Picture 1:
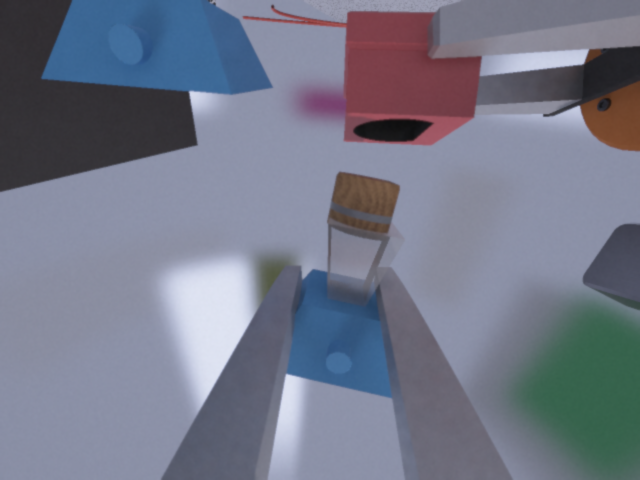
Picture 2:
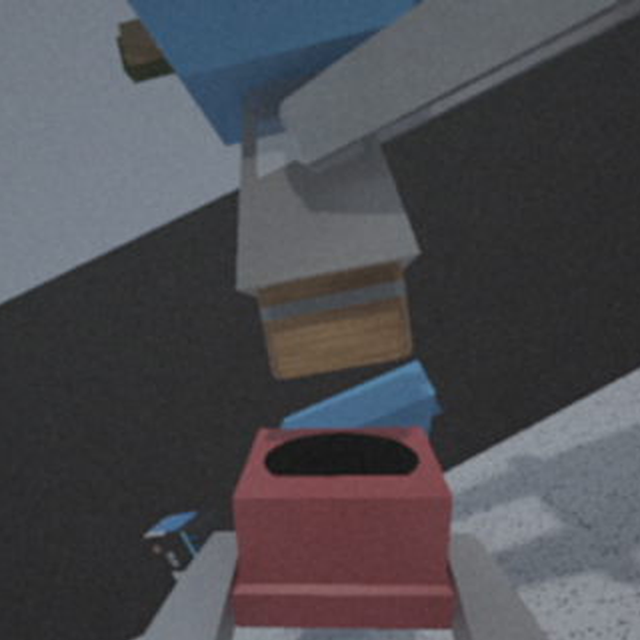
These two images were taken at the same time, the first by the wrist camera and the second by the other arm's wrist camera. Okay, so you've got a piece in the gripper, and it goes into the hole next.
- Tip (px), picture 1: (374, 178)
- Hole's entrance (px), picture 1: (395, 132)
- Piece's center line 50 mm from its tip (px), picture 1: (346, 292)
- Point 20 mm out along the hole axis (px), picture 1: (390, 185)
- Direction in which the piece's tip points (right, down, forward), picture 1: [0.19, -0.94, -0.29]
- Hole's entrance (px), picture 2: (340, 457)
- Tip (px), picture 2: (342, 365)
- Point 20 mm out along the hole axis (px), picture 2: (340, 362)
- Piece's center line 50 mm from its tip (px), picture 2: (299, 93)
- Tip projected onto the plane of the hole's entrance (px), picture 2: (342, 446)
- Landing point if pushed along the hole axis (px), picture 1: (378, 130)

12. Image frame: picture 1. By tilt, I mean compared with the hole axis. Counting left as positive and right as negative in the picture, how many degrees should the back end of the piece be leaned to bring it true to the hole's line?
-9.3°

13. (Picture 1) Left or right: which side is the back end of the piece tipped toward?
Left

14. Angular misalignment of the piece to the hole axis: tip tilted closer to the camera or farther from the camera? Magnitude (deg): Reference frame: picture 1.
Closer, 7.6°

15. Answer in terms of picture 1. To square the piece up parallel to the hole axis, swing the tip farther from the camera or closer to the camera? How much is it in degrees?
Farther, 7.6°

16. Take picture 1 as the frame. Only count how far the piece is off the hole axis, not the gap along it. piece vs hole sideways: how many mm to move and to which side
7 mm, right

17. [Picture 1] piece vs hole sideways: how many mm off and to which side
7 mm, left

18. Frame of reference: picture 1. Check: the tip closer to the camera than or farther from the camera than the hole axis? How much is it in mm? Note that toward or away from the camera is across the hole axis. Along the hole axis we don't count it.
Closer, 1 mm

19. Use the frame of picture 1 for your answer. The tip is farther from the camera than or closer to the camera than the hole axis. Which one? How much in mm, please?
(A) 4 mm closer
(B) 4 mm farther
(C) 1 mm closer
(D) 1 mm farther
C

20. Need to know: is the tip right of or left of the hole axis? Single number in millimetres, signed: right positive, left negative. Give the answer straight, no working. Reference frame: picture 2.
0
